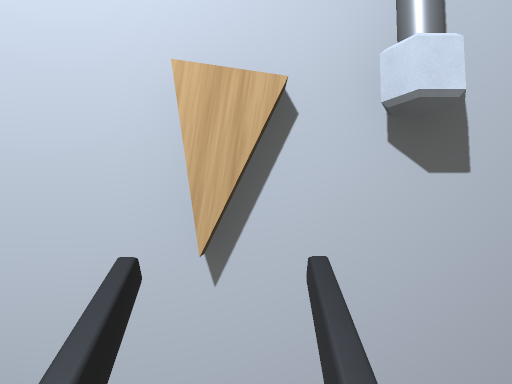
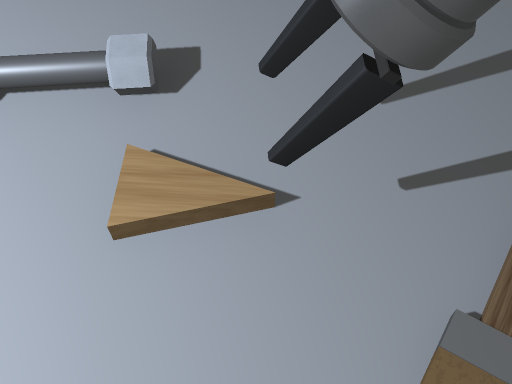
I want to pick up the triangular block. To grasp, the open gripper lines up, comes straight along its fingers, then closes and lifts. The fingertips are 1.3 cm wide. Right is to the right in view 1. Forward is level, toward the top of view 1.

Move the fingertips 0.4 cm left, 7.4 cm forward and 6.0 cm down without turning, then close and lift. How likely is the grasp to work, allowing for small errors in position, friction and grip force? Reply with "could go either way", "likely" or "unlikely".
could go either way

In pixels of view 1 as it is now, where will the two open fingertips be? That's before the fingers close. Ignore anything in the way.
(170, 117) and (280, 117)

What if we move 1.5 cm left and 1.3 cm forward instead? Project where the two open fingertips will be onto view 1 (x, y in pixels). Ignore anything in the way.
(98, 231) and (264, 231)

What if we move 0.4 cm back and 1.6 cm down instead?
(152, 274) and (301, 273)
